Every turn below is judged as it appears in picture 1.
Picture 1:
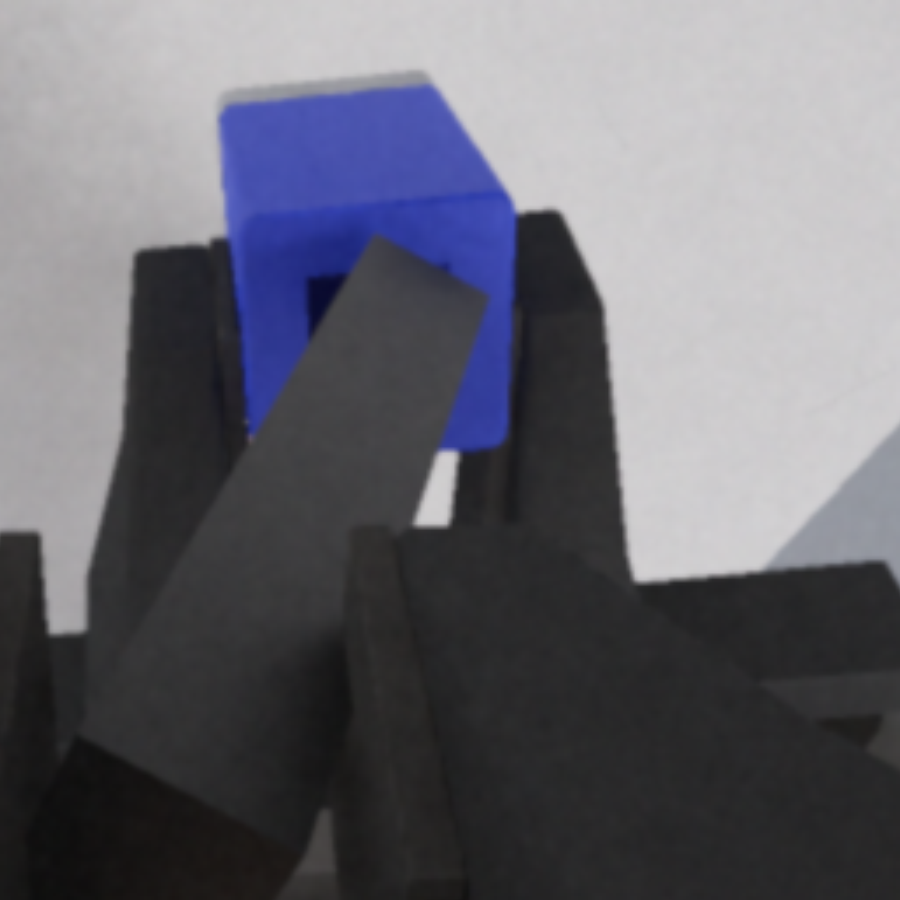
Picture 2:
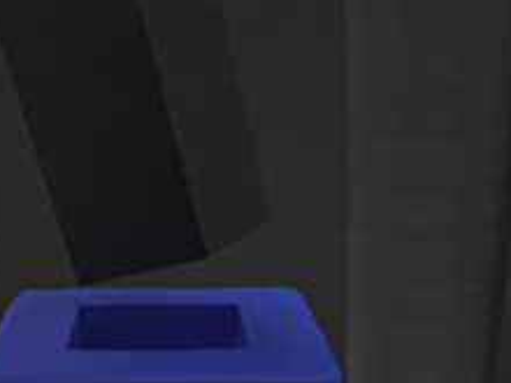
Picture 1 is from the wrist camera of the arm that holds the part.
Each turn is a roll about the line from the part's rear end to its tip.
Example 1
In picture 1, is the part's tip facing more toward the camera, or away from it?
Away
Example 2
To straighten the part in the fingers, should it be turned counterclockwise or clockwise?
Counterclockwise
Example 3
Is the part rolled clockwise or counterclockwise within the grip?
Clockwise
